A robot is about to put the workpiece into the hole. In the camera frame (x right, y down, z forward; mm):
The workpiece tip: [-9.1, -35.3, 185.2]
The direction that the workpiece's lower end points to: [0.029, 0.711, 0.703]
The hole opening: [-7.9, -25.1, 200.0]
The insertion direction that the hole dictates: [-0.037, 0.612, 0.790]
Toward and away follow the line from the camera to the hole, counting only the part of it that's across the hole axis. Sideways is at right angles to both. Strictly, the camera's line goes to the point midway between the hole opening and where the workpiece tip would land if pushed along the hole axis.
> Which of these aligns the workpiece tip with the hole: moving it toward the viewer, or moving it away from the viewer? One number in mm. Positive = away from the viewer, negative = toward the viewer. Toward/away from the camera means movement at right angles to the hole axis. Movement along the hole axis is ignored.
0.9
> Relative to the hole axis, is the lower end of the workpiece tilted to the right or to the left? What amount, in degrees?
Right, 4°
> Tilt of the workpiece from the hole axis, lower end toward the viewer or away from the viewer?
Toward
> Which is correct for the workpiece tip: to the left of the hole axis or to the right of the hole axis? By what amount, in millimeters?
Left, 1.8 mm
